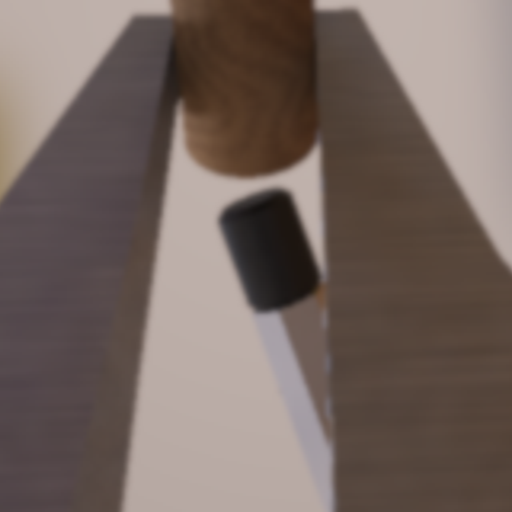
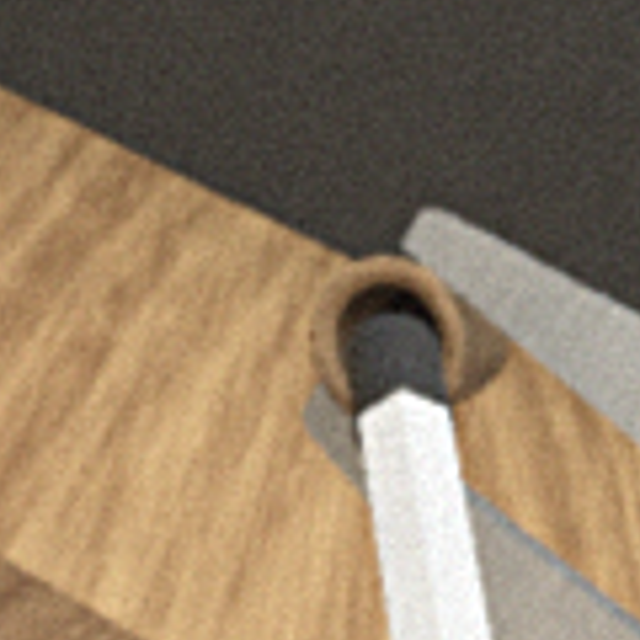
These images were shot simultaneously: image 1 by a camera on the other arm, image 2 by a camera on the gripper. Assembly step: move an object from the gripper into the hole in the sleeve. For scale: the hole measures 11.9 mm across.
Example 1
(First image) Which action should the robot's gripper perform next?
Swing the object's rear end 16 degrees to the left and 30 degrees further from the camera, pivoting on its leading end. Move the object 2 mm further from the camera. Then guide it straight in.
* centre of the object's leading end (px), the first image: [251, 199]
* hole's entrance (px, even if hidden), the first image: [251, 138]
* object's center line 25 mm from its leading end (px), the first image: [319, 383]
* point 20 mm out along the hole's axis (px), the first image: [259, 259]
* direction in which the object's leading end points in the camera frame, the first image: [-0.35, -0.94, -0.02]
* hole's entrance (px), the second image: [387, 345]
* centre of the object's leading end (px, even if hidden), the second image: [392, 354]
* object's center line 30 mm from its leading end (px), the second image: [424, 547]
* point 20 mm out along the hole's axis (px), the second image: [360, 350]
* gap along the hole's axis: 8 mm
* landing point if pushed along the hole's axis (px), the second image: [402, 352]
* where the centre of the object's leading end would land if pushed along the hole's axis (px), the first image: [248, 146]
